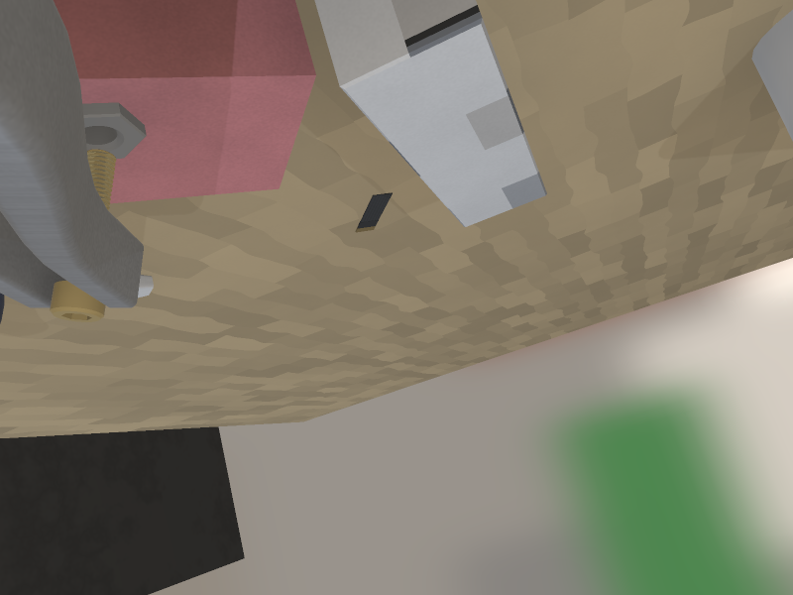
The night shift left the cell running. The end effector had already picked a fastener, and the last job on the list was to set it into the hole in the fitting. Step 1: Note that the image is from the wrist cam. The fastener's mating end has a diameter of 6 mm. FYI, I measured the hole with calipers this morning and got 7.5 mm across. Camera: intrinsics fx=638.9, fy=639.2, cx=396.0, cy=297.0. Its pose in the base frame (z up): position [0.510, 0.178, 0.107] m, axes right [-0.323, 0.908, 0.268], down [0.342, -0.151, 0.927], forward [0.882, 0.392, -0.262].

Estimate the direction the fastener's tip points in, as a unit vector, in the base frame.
[-0.07, 0.26, -0.96]
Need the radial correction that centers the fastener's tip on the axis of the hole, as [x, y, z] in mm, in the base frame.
[0.0, 0.0, 0.0]
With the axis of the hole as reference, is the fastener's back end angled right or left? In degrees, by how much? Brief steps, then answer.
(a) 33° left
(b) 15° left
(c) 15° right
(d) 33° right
Tip at [101, 155]
30 mm back along its center line: [79, 296]
If it were straight, that would be at [124, 291]
The difference has a component of 44.6 px left
At about 5.74 px/mm, that's 44.6 / 5.74 = 7.8 mm
Its back end leans asin(7.8 / 30) = 15° that way, so its tip points right
=> b
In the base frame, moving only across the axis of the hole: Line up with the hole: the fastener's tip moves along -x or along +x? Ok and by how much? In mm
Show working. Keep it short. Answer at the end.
Move right ≈ 0.0 mm, along [-0.01, 1.00, 0.00]
Move to the far side ≈ 0.0 mm, along [1.00, 0.01, 0.00]
x: 0.0 × -0.01 + 0.0 × 1.0 = 0.0 mm
=> 0.0 mm
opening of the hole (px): [98, 139]
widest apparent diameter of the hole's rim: 40 px
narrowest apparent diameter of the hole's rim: 20 px
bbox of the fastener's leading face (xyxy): [85, 148, 116, 162]
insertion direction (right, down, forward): [-0.27, -0.93, 0.26]
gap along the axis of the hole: 3.8 mm
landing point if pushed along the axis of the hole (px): [98, 139]
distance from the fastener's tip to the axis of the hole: 0.0 mm
